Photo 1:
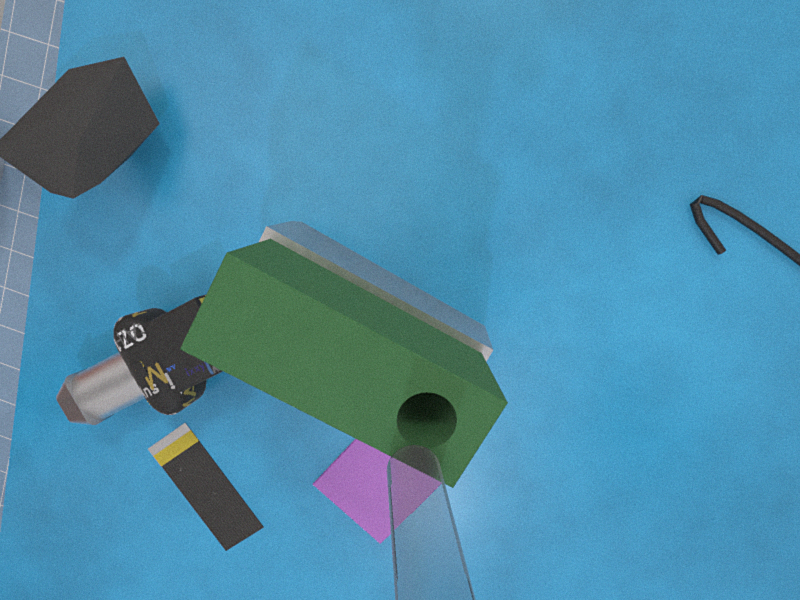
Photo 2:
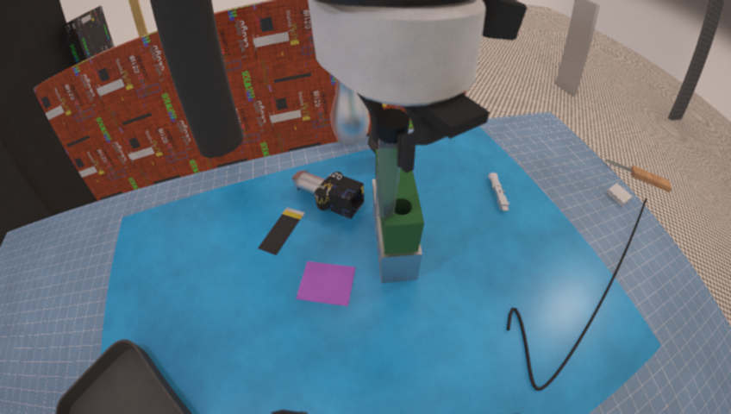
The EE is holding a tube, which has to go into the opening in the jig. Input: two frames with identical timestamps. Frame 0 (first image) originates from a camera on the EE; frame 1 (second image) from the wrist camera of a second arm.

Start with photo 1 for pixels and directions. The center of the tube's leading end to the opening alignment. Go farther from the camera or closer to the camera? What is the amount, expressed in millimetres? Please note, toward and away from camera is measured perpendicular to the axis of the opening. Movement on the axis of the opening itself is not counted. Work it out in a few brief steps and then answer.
Photo 1: tip at (413, 467), opening at (426, 420)
Photo 2: tip at (384, 211), opening at (401, 206)
Let g be the gap along the axis, d the offset away from photo 1's camera, and s the offset to the right in photo 1
s ≈ -4.3 mm
In photo 1 it looks 11.1 mm out along the axis: 0.43 g + 0.9 d + 0.04 s = 11.1
In photo 2 it looks -4.4 mm out along the axis: 0.61 g - 0.58 d - 0.55 s = -4.4
Solving: g = 0.6 mm, d = 12.3 mm
=> 12.3 mm closer
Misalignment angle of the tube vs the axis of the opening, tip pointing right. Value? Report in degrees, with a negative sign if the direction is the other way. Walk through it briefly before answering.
Tip at (413, 467)
30 mm back along its center line: (426, 549)
If it were straight, that would be at (417, 549)
The difference has a component of 9.5 px right
At about 5.15 px/mm, that's 9.5 / 5.15 = 1.8 mm
Its tail end leans asin(1.8 / 30) = 3° that way, so its tip points left
=> -3
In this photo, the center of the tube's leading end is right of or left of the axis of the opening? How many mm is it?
4.3 mm left
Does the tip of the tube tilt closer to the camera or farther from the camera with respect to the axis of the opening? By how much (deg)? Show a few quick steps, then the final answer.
If it were straight, the tube would be seen about 30° from end-on
It's seen about 31° from end-on
Its tail end leans 31 - 30 = 1° farther from the camera, so its tip points closer to the camera
=> 1° closer
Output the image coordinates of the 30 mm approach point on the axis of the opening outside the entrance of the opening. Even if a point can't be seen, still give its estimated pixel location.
(435, 489)
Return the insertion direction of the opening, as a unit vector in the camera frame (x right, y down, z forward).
[0.01, -0.21, 0.98]
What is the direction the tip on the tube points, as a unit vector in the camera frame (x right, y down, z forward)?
[-0.05, -0.21, 0.98]
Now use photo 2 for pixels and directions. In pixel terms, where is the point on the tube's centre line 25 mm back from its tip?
(386, 189)
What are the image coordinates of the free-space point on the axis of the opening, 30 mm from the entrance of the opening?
(404, 178)
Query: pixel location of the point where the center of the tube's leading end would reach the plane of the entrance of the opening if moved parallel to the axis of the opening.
(384, 211)
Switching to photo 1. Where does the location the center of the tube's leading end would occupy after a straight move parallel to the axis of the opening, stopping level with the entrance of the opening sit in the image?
(413, 466)
